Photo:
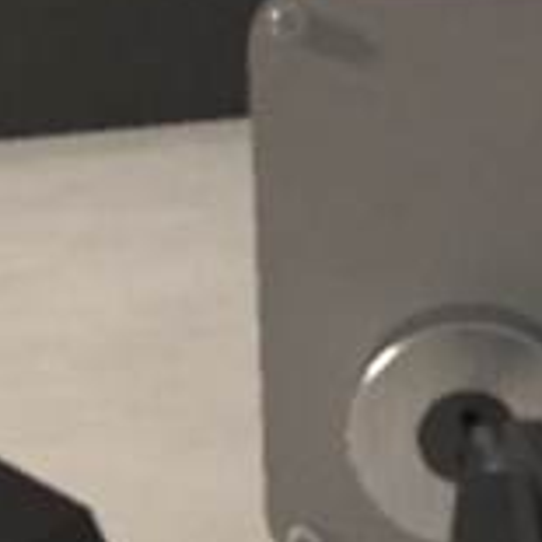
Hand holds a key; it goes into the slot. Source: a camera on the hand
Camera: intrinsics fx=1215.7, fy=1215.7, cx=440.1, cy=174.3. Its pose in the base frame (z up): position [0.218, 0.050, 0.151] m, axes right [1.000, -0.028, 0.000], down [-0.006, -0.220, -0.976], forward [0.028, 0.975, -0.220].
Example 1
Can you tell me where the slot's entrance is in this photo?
(468, 438)

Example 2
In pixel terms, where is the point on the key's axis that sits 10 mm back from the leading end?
(482, 458)

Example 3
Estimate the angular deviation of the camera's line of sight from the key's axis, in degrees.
20

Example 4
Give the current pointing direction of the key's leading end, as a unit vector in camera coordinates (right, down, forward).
[-0.15, -0.10, 0.98]

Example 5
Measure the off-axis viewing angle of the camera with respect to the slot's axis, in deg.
25

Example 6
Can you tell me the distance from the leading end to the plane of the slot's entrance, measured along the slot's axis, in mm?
0.4

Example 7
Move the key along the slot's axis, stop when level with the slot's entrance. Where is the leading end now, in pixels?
(468, 432)

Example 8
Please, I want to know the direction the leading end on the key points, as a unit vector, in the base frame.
[-0.12, 0.99, -0.12]

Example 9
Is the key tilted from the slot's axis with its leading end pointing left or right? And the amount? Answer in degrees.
9° left

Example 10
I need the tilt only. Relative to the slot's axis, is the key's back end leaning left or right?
Right

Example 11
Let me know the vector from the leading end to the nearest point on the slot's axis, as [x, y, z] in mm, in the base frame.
[0.0, 0.0, -0.9]

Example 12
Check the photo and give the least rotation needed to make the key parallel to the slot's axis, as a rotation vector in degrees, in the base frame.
[7, 0, -9]

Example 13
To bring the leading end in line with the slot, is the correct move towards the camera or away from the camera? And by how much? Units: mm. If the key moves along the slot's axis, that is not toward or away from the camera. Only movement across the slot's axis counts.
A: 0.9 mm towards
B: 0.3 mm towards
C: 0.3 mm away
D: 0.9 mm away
D

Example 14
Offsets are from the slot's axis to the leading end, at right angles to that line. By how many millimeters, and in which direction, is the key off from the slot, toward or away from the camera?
0.9 mm toward the camera

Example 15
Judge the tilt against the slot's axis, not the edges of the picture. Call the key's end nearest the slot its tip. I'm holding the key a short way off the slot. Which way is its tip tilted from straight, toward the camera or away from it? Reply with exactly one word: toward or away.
away

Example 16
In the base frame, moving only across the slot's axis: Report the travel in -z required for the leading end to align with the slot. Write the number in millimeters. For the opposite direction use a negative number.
0.9
